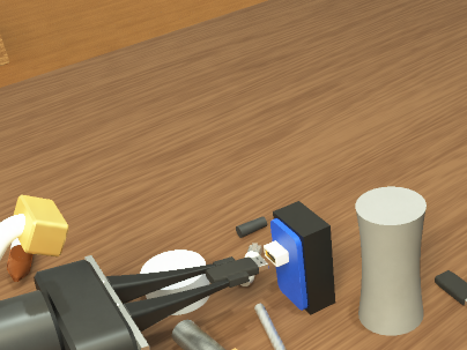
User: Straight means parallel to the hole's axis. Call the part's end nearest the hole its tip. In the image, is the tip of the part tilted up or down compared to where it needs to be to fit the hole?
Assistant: down
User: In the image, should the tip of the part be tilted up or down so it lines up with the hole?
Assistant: up
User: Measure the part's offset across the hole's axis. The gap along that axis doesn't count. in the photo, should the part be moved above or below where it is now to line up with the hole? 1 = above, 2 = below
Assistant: 1
